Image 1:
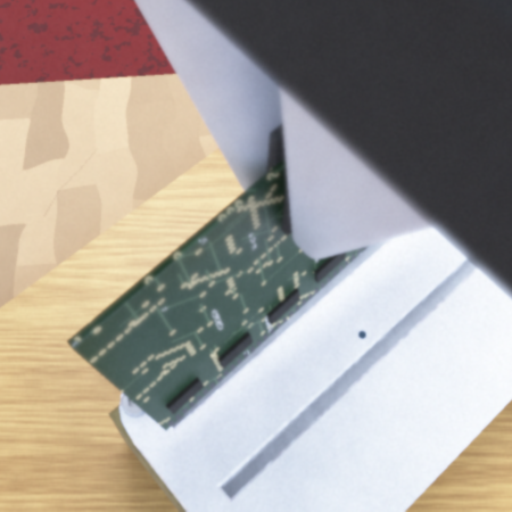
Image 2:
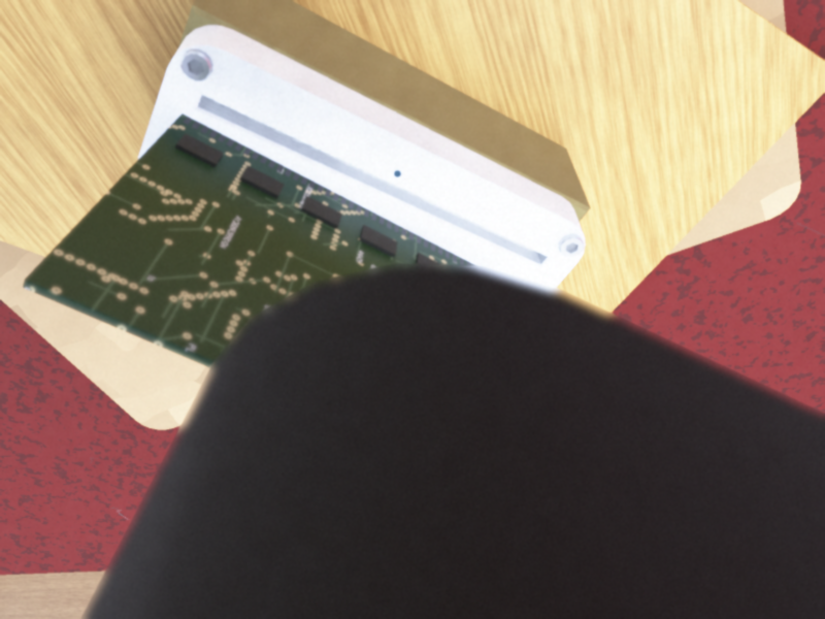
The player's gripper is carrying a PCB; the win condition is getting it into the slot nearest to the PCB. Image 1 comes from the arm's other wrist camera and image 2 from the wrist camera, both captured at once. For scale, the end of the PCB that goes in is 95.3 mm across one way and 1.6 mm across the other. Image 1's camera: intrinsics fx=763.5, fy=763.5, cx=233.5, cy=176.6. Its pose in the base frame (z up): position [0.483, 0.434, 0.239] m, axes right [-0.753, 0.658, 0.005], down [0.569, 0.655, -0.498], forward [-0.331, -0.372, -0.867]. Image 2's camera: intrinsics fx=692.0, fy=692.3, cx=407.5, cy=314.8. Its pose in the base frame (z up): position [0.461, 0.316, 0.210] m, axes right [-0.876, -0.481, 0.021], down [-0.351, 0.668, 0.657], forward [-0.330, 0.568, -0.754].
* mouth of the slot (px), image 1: (319, 291)
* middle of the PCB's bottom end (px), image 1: (319, 287)
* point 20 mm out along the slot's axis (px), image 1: (328, 259)
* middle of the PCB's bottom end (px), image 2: (372, 214)
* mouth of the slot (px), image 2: (387, 189)
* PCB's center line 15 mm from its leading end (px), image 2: (365, 245)
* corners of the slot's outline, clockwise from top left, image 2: (204, 96), (546, 256), (539, 265), (199, 109)
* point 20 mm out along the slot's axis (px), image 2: (387, 234)
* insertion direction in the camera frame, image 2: [-0.02, -0.66, 0.75]
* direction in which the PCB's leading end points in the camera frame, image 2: [0.06, -0.58, 0.81]
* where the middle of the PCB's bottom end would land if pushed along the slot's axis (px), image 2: (373, 188)
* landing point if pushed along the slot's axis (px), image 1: (314, 304)
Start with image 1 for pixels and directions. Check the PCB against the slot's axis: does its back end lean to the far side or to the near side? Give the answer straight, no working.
near side
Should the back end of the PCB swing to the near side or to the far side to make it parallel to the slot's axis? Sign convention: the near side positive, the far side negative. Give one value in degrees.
-4
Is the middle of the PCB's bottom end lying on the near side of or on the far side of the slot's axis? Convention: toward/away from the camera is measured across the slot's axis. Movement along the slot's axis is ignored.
near side
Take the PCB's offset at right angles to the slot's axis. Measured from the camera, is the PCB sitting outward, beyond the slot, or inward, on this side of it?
Inward
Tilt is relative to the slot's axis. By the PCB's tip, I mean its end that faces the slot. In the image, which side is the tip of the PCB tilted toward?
Right
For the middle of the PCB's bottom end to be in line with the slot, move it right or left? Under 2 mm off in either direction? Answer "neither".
neither
